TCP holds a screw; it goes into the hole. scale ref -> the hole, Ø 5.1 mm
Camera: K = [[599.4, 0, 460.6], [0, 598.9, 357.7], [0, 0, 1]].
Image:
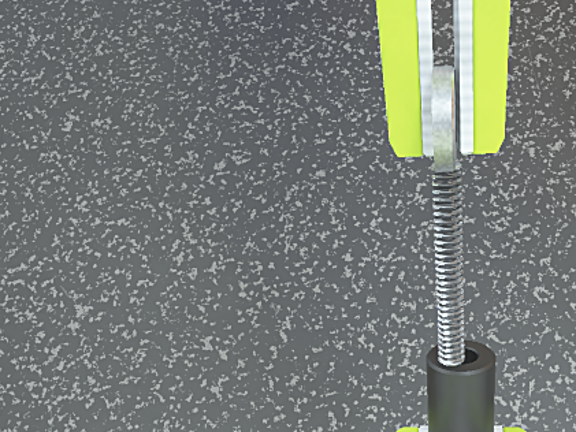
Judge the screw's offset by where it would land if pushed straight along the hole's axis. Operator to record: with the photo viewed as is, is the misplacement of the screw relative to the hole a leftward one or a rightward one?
Leftward
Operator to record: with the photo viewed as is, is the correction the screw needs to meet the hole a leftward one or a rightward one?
Rightward
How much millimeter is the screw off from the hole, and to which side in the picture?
1.4 mm to the left
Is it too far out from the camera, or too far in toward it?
Too far in toward the camera, 1.9 mm.
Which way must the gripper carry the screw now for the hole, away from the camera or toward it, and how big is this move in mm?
Away from the camera, 1.9 mm.
